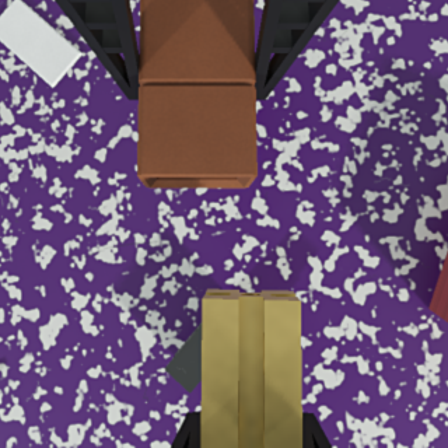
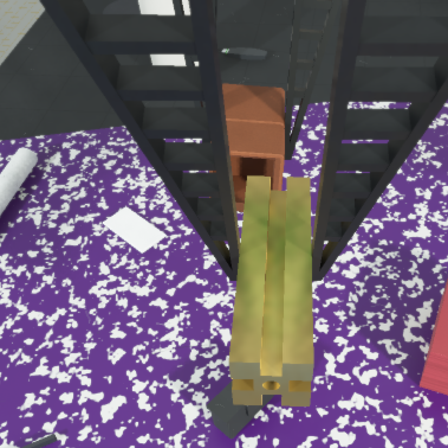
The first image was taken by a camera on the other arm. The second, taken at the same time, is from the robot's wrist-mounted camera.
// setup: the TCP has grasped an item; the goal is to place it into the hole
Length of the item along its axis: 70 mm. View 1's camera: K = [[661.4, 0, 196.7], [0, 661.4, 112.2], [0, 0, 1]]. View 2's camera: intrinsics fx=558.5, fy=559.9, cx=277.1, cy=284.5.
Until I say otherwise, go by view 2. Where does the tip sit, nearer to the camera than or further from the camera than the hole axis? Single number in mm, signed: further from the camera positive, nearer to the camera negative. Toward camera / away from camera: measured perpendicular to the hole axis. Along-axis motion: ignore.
-12.8
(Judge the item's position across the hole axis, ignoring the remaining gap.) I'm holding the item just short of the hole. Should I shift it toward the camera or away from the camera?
I should shift it away from the camera.
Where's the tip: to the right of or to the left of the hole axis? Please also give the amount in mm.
Right, 11.9 mm
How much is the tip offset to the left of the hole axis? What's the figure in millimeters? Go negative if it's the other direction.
-11.9
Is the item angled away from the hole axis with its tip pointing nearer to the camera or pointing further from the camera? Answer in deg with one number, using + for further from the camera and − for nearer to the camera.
-3
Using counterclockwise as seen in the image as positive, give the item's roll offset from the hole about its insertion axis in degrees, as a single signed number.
4
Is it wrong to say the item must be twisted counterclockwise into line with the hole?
Yes
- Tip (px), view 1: x=250, y=294
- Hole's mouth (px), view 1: x=197, y=182
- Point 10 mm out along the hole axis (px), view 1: x=197, y=223
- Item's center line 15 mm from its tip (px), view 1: x=250, y=366
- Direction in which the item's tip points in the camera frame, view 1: [0.01, -0.99, 0.16]
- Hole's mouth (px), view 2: x=245, y=184
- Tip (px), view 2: x=278, y=201
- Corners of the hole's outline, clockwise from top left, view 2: x=217, y=158, x=275, y=162, x=271, y=207, x=218, y=204
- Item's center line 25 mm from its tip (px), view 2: x=276, y=255
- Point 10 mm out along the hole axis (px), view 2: x=244, y=200
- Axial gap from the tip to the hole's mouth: 25.9 mm
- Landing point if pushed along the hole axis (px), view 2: x=279, y=157
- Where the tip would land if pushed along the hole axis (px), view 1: x=248, y=176
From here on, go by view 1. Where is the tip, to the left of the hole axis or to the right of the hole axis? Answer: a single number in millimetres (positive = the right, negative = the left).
12.2
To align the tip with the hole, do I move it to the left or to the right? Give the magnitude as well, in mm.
Left, 12.2 mm
